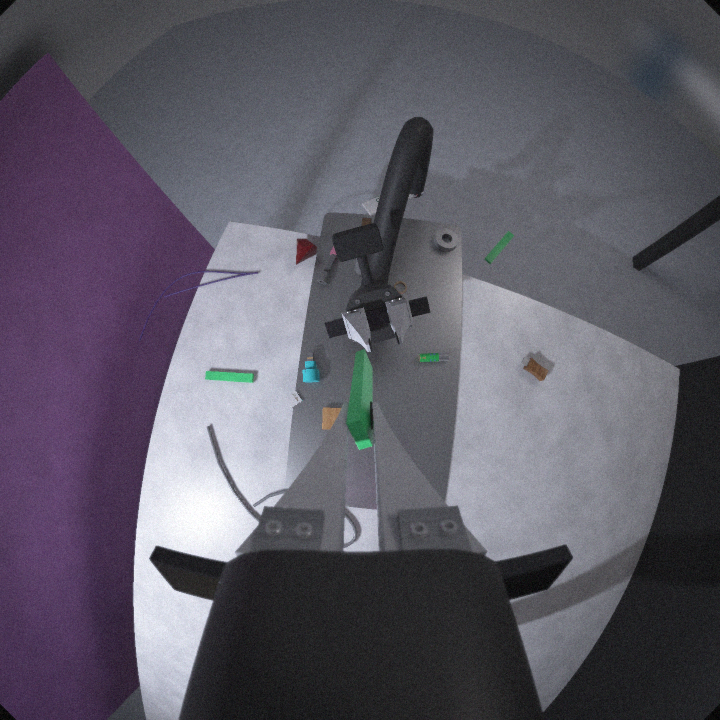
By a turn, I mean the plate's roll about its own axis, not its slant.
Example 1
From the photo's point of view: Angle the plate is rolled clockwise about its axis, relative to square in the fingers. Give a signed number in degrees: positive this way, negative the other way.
-22
